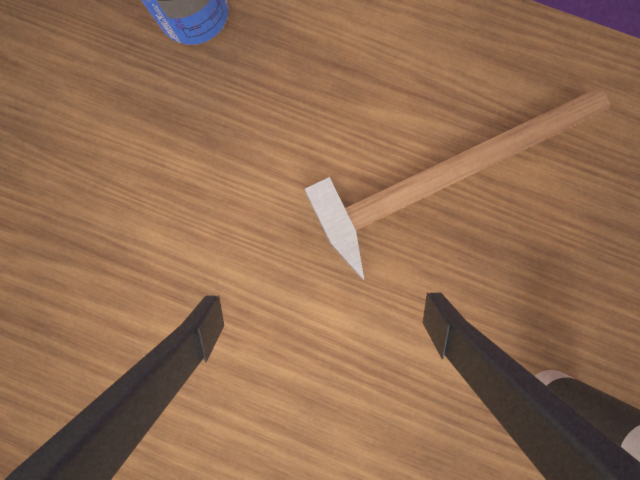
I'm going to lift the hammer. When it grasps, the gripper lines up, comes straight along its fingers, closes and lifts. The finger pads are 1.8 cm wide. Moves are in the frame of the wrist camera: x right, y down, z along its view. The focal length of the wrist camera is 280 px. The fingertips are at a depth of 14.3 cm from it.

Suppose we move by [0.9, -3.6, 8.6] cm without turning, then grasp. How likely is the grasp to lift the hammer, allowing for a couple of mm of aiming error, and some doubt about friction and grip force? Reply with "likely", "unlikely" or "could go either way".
could go either way

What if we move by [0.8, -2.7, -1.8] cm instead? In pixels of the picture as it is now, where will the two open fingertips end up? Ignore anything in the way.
[226, 260] and [458, 257]

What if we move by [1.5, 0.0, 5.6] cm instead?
[271, 290] and [416, 288]

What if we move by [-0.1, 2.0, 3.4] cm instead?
[239, 328] and [402, 326]

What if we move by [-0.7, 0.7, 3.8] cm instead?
[232, 306] and [392, 304]
